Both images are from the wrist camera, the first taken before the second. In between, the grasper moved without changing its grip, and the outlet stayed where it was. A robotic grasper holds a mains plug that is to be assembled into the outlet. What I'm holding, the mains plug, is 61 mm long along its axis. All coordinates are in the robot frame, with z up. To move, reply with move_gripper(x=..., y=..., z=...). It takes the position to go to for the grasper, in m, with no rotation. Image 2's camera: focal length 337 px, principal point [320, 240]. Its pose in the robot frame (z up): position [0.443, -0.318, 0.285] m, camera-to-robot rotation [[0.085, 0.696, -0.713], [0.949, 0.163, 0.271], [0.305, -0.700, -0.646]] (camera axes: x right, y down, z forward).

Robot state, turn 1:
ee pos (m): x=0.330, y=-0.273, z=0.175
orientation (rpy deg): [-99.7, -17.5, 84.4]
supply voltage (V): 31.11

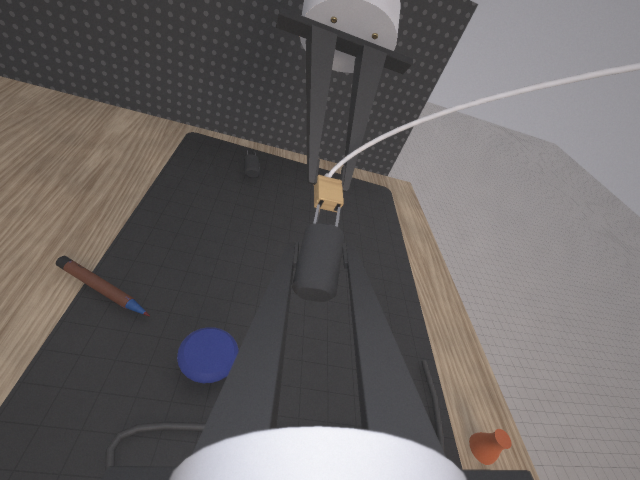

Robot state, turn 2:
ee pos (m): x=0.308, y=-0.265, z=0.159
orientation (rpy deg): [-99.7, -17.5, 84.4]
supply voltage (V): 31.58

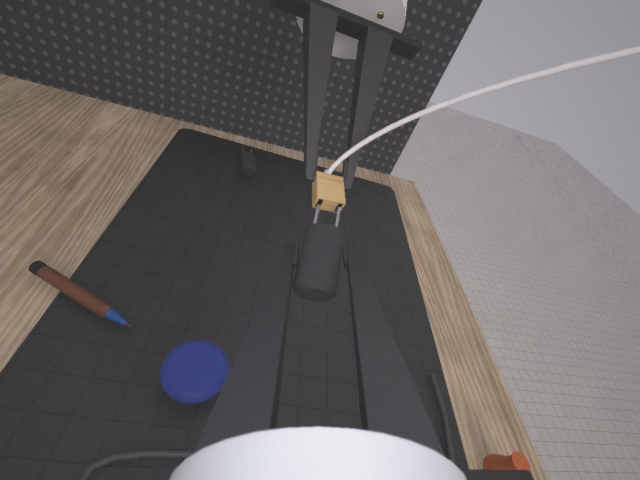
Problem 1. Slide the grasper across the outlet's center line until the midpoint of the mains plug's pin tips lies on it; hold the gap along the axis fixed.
move_gripper(x=0.308, y=-0.265, z=0.159)
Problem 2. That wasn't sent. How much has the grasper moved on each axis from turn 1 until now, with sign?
x=-0.022, y=0.008, z=-0.016
